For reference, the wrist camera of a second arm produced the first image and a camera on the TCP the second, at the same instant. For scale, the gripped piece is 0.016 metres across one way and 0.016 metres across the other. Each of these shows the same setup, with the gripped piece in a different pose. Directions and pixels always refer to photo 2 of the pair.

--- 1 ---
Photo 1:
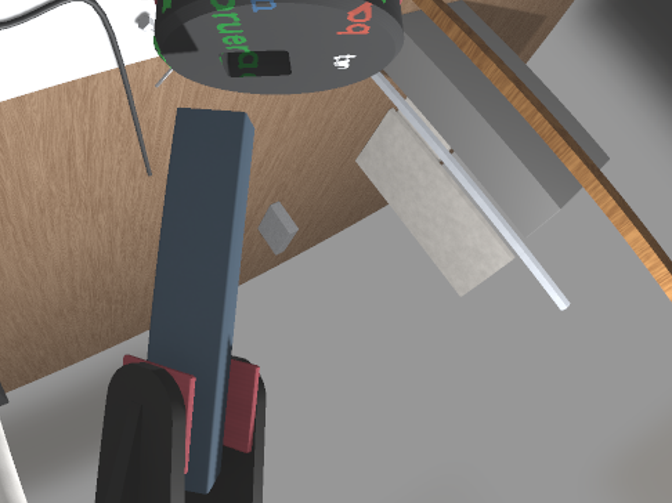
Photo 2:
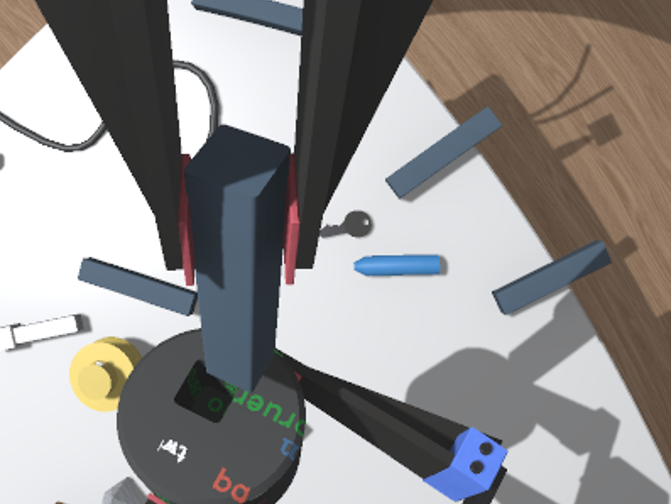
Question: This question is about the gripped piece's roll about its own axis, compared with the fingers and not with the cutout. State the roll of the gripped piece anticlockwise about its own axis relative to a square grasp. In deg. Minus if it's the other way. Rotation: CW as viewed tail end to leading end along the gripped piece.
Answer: -28
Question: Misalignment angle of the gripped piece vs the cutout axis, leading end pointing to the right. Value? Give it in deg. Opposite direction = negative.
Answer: -3
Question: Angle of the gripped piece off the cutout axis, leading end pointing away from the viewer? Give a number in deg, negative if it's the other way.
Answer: -5
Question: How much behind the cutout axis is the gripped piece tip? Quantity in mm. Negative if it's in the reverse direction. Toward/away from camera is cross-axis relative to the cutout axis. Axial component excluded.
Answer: 1

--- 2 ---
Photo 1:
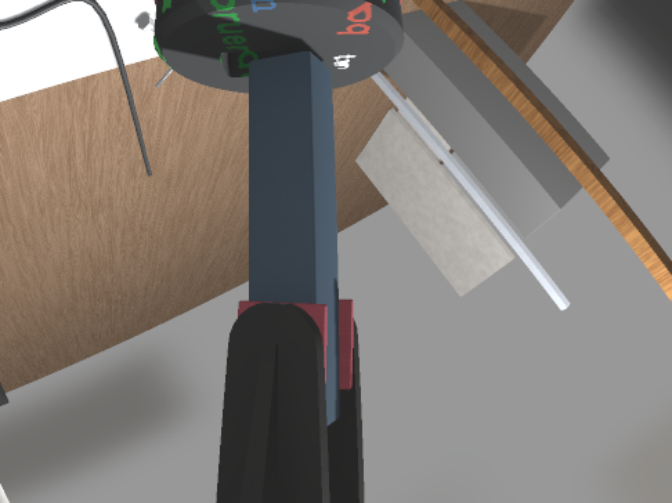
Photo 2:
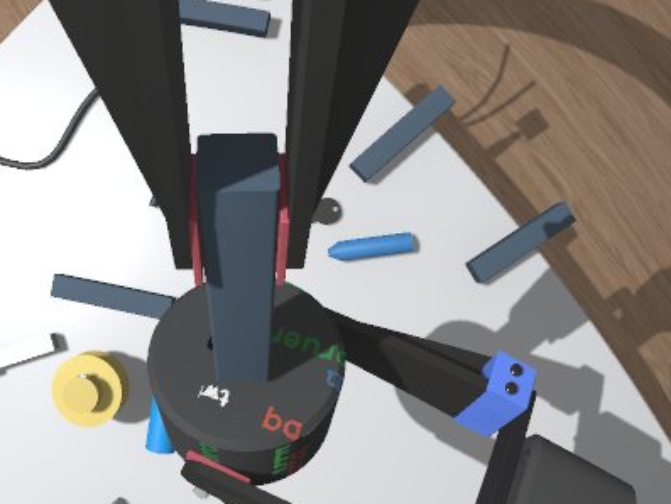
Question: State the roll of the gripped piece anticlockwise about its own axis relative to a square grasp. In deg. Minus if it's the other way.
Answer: 0
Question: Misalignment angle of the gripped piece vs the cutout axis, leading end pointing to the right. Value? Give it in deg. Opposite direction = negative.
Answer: 0
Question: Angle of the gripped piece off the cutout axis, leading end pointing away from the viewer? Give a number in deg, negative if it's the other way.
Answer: 0
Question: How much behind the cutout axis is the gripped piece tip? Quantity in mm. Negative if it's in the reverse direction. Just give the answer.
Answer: -10
